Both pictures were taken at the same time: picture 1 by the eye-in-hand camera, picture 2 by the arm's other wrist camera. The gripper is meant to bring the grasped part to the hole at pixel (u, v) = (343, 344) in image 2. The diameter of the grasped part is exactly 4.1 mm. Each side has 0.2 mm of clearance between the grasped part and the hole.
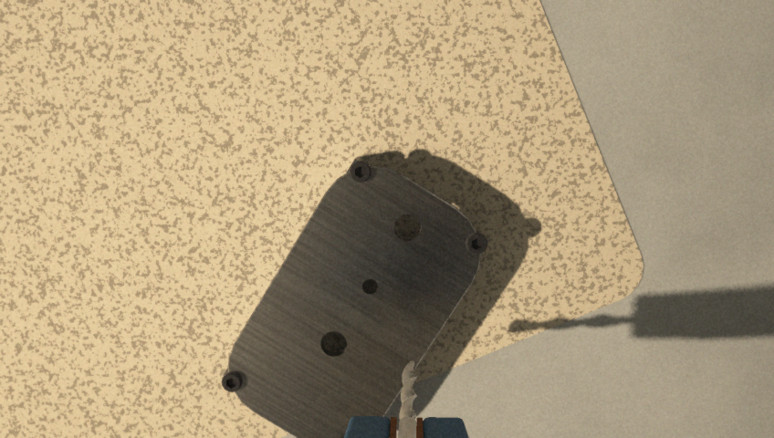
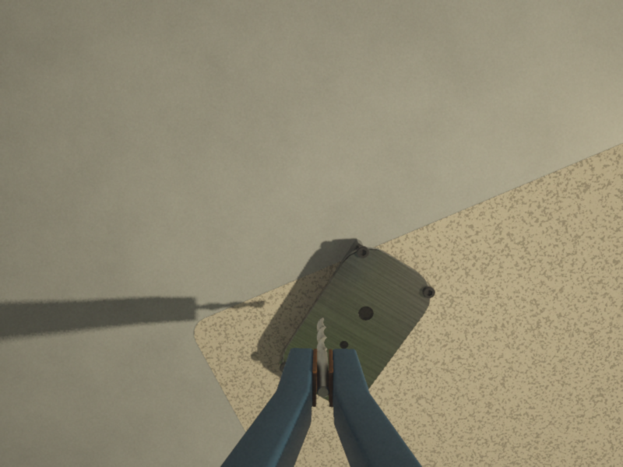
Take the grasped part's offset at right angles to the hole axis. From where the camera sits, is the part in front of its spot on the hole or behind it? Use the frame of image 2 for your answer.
in front

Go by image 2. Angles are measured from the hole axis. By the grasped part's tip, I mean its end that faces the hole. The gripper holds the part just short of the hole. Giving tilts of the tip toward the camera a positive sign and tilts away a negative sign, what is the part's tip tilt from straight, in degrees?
-2°

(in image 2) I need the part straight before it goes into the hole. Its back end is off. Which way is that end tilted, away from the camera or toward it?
Toward the camera.

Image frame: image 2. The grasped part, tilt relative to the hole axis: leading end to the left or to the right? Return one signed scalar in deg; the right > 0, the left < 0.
-1

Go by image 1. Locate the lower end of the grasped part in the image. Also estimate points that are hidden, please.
(410, 367)

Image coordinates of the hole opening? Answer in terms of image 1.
(370, 286)

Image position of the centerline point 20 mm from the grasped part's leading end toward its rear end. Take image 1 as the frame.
(408, 401)

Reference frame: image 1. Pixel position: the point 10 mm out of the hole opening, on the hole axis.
(367, 295)

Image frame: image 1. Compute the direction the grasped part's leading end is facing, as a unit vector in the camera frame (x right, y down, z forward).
[0.05, -0.18, 0.98]

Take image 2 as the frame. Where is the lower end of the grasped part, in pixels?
(321, 321)

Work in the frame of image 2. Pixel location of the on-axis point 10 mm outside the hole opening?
(345, 354)

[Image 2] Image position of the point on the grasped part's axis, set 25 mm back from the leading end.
(321, 346)

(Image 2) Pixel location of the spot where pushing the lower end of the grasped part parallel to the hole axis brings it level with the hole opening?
(321, 309)

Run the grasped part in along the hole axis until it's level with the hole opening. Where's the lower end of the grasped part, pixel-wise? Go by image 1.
(410, 350)

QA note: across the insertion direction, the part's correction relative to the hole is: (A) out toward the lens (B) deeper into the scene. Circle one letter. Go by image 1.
A

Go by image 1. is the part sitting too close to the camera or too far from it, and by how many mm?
too far from the camera, 18 mm
